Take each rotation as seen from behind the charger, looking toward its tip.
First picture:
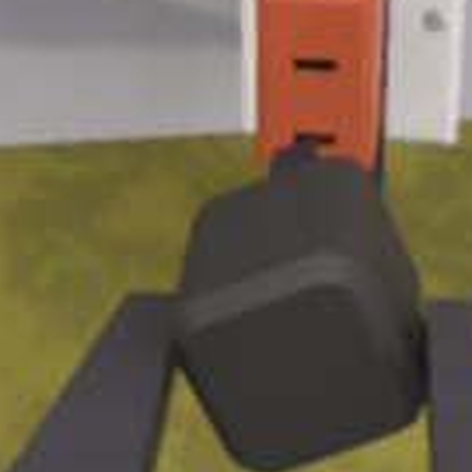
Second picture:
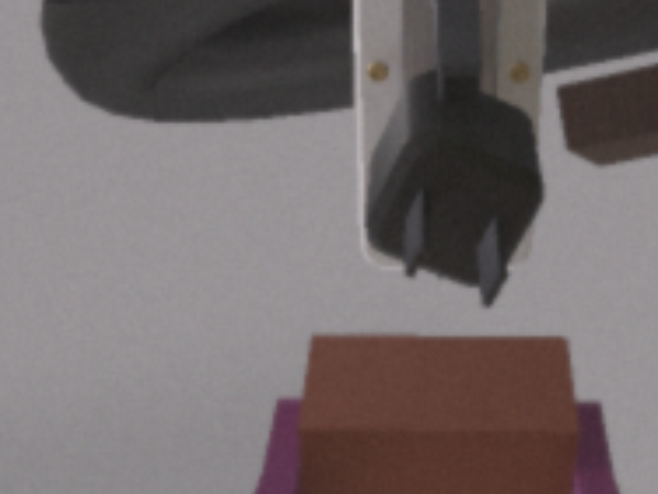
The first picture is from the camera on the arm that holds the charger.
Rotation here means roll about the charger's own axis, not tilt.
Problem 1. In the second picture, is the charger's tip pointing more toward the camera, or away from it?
Toward

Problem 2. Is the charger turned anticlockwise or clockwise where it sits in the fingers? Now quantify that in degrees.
Anticlockwise, 24°

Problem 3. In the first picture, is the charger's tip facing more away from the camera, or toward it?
Away

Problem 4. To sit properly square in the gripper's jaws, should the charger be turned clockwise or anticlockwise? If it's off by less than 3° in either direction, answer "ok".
Clockwise
